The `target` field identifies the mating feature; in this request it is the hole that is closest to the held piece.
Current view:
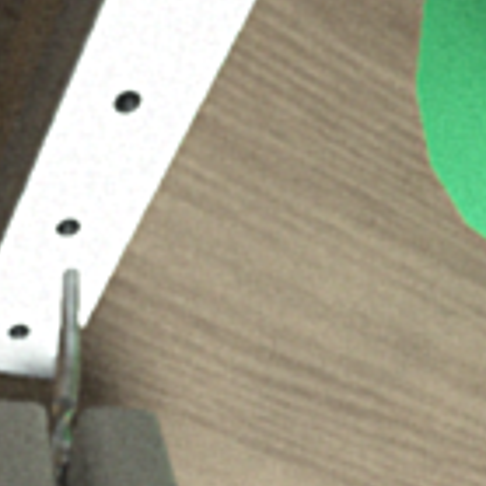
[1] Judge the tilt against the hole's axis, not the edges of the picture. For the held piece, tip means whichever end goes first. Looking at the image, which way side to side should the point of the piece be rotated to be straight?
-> Left

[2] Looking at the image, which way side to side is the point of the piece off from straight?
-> Right

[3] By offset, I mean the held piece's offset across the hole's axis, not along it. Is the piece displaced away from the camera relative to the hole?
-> Yes

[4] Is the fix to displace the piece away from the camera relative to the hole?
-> No

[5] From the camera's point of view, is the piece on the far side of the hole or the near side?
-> The far side
